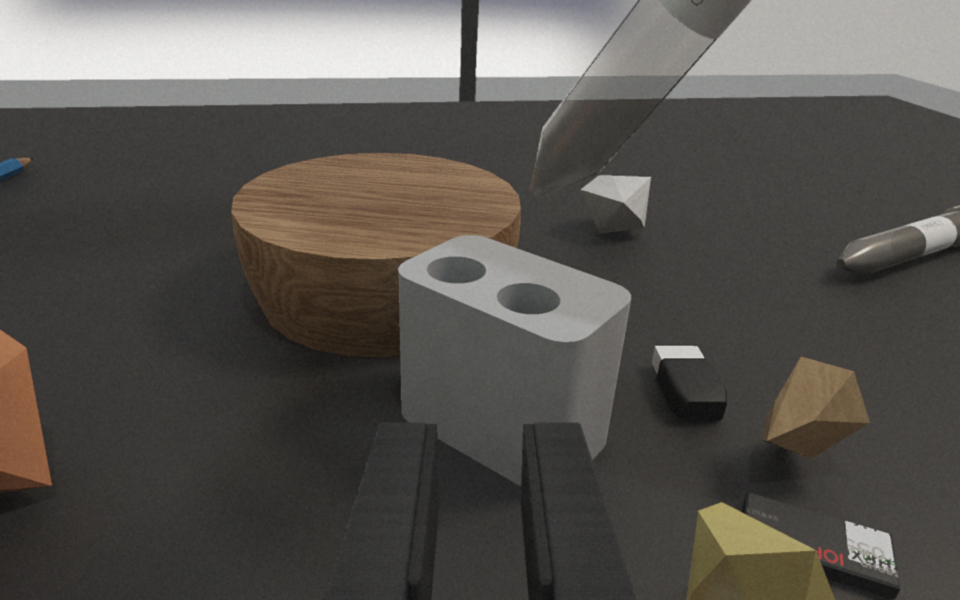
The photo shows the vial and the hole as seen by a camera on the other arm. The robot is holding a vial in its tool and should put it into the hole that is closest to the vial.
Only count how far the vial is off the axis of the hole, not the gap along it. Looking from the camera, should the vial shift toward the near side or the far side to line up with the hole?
Far side

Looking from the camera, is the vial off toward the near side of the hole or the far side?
Near side

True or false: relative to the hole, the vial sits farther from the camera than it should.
False

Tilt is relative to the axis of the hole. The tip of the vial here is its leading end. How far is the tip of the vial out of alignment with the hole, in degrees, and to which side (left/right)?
28.2 degrees, left

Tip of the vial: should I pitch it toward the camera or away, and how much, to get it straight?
Toward, 18.6°

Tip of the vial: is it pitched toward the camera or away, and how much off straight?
Away, 18.6°

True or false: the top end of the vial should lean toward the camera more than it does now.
False
